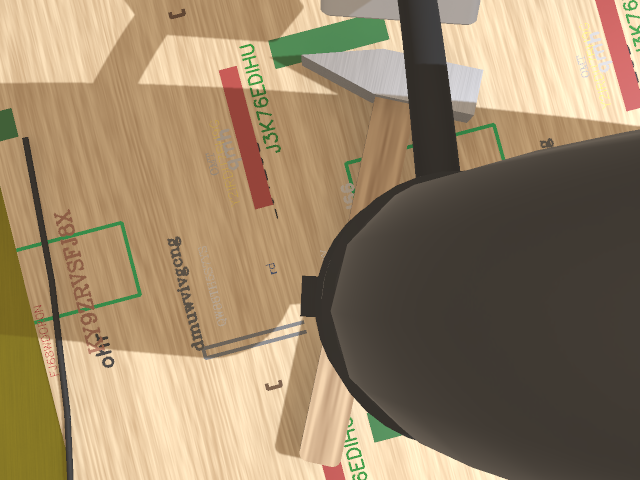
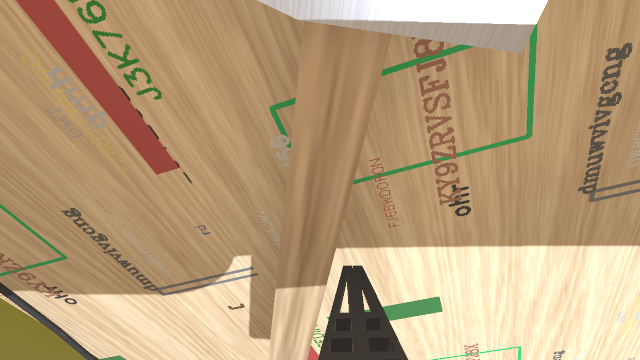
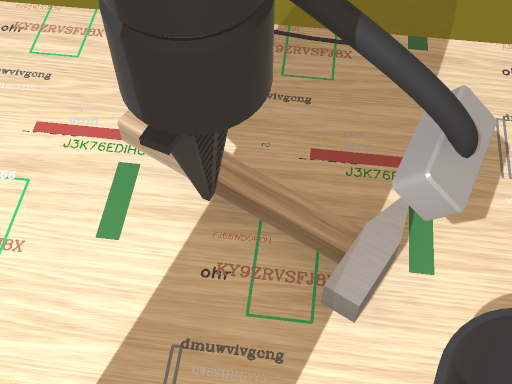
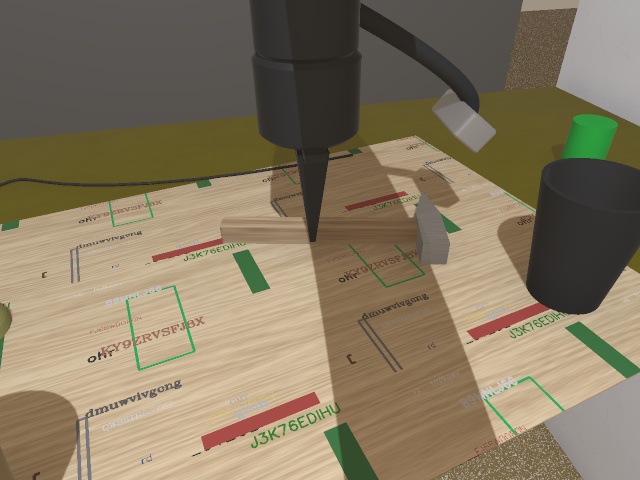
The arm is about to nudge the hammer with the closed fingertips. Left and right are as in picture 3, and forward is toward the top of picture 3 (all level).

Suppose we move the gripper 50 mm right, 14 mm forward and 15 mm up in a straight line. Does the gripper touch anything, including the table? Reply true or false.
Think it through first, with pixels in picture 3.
Path of the gripper's tip: (208, 195) to (286, 164)
Height above the table: 13 mm to 28 mm
After 7 mm, a finger hits the hammer at (226, 185).
Answer: true
